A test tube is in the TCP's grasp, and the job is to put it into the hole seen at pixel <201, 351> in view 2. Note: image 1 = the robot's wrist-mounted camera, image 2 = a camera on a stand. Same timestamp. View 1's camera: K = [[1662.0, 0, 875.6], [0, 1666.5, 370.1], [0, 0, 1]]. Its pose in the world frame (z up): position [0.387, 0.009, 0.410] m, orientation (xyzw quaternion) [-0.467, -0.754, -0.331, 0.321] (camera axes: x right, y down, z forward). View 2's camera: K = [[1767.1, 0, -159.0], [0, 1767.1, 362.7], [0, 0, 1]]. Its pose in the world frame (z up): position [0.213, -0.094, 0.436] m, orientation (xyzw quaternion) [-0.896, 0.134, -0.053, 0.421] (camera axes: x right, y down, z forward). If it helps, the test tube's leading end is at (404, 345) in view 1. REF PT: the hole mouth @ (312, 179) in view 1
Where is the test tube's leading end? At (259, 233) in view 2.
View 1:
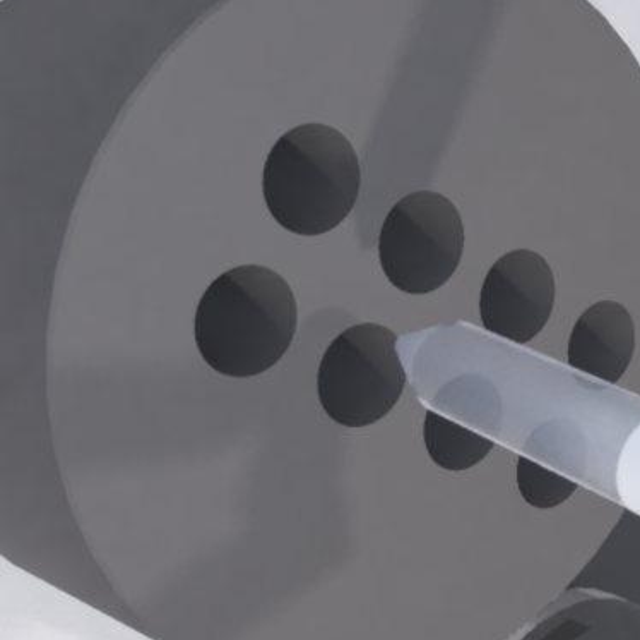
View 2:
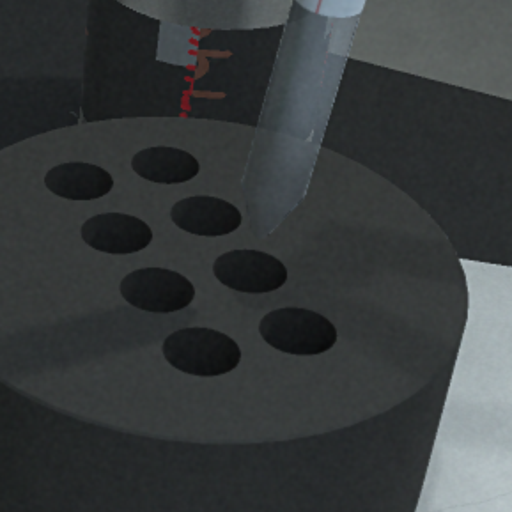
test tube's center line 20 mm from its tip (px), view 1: (495, 387)
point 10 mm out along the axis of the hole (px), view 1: (358, 190)
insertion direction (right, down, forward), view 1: [-0.79, -0.20, 0.57]
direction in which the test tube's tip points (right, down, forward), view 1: [-0.74, -0.27, 0.62]
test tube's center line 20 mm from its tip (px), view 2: (285, 147)
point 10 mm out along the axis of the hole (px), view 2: (207, 310)
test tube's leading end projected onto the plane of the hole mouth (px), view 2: (248, 300)
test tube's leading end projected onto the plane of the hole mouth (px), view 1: (329, 322)
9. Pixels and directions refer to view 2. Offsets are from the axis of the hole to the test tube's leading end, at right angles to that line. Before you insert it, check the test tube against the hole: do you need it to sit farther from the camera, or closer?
Closer
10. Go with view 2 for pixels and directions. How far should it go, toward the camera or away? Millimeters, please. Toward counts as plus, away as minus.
+18.4 mm
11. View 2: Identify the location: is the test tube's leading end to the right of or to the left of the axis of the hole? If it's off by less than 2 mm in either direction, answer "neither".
right
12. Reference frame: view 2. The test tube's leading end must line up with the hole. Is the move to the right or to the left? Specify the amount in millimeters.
left, 7.5 mm
